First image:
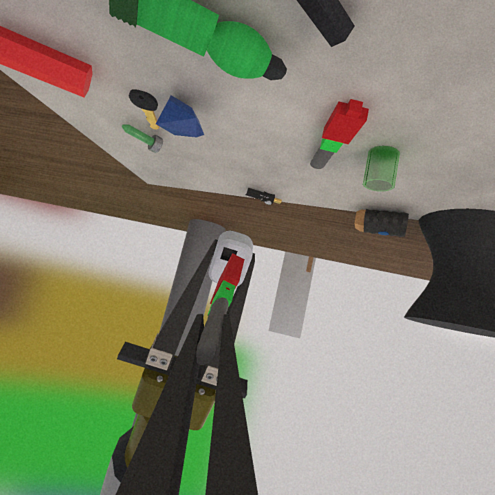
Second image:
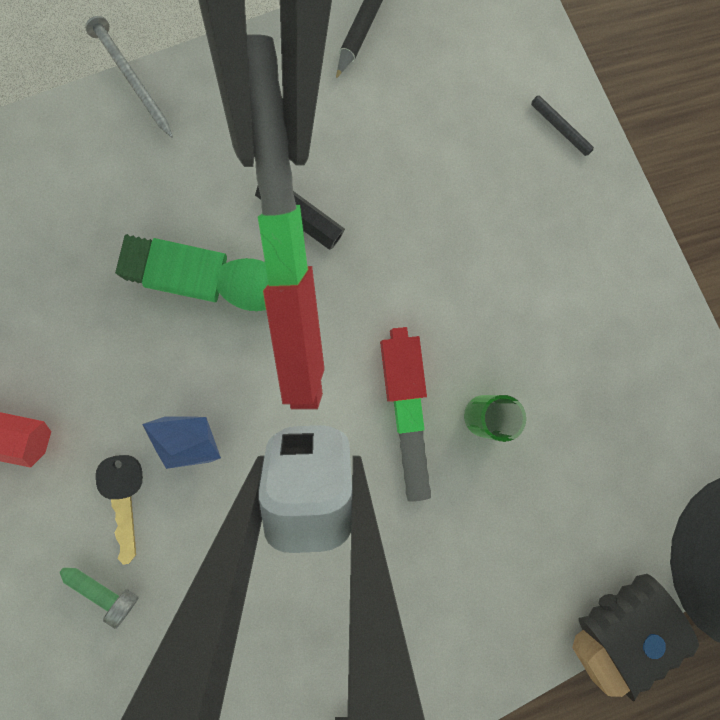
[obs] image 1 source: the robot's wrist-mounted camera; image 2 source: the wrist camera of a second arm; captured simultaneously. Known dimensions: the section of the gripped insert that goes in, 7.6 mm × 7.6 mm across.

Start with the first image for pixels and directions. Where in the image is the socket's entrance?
(228, 255)
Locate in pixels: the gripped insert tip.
(232, 265)
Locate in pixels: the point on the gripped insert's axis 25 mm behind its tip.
(227, 283)
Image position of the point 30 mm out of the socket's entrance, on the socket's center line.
(224, 279)
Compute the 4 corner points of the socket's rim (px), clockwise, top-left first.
(224, 247), (237, 251), (233, 262), (220, 258)
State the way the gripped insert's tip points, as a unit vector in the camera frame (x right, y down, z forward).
[0.08, -0.33, 0.94]
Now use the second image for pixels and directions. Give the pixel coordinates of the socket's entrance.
(297, 443)
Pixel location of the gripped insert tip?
(307, 402)
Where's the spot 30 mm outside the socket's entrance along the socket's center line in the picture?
(289, 353)
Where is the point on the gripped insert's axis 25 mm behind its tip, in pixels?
(294, 317)
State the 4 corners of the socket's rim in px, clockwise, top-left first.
(283, 434), (312, 433), (311, 453), (281, 454)
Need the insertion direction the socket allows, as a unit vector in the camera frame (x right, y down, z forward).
[0.00, 0.86, 0.52]
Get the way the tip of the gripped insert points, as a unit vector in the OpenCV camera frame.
[0.07, 0.89, 0.44]
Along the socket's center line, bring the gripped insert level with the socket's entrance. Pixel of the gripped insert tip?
(309, 441)
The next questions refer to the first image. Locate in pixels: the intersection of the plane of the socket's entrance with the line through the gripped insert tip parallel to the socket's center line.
(234, 255)
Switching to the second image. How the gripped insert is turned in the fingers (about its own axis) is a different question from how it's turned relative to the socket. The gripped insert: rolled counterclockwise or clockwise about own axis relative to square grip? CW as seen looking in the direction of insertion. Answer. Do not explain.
clockwise
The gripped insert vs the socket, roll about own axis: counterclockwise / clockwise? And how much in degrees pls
9° clockwise
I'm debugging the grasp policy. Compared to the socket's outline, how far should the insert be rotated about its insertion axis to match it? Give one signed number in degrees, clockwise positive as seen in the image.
-9°
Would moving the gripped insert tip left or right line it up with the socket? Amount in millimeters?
3.6 mm left
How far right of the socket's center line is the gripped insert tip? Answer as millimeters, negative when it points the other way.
3.6
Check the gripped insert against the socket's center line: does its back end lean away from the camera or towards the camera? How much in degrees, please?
5° away
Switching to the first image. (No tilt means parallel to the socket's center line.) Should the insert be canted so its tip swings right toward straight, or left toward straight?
Left
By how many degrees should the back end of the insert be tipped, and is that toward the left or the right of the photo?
3°, toward the right.
